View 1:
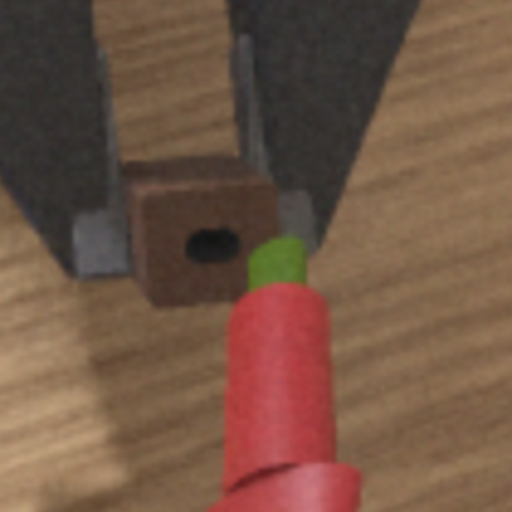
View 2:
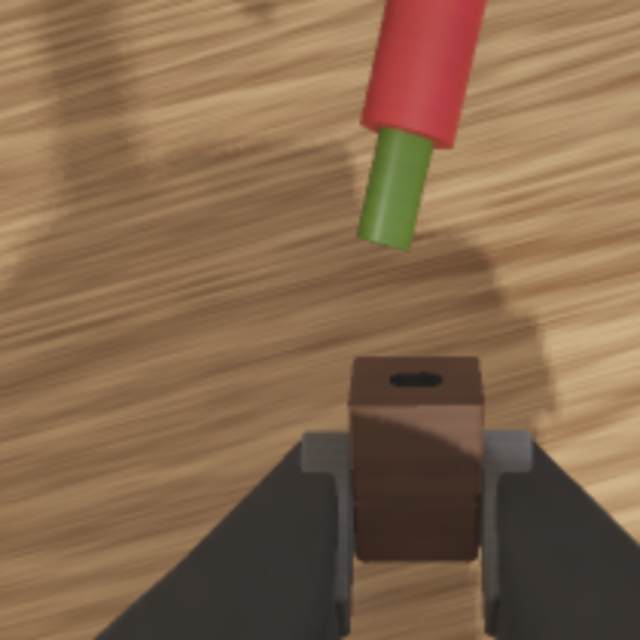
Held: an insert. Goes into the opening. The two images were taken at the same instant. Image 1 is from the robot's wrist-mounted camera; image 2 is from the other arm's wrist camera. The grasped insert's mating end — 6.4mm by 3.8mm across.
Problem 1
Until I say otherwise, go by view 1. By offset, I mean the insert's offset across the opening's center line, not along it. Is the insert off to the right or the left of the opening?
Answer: It's off to the right.

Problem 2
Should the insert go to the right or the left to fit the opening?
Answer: It should go to the left.

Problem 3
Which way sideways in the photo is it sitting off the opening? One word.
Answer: right

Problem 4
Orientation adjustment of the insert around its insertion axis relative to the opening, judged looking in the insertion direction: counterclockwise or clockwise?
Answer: clockwise

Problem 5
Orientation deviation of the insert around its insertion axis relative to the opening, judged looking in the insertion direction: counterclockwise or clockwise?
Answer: counterclockwise

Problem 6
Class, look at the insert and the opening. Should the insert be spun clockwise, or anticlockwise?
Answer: clockwise

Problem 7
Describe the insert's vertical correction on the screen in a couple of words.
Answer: Move it down

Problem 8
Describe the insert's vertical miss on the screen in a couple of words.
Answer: Too far up

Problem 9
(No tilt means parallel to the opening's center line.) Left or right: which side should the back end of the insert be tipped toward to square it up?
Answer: Right

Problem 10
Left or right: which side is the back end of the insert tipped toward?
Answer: Left

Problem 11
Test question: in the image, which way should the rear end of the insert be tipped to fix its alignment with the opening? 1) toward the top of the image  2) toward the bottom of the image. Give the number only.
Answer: 1
